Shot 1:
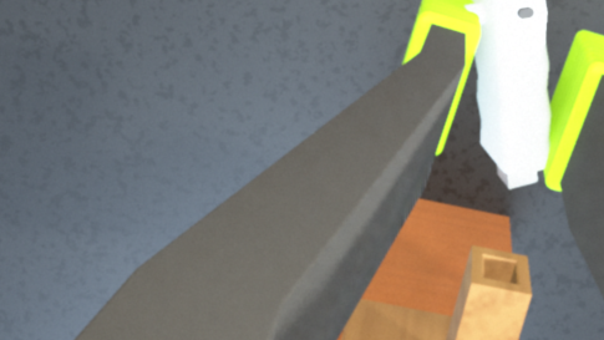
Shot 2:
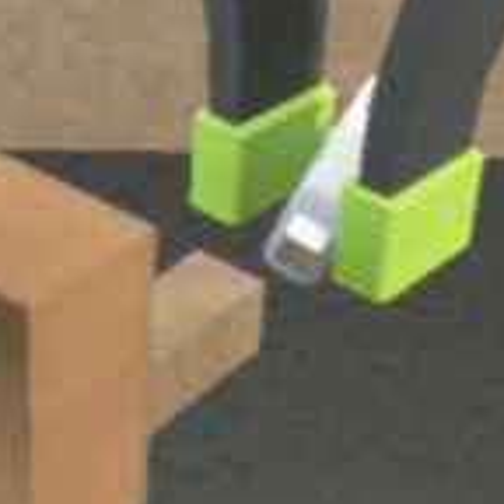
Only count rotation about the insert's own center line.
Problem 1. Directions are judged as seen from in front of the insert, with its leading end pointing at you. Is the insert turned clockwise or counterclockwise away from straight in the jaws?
clockwise
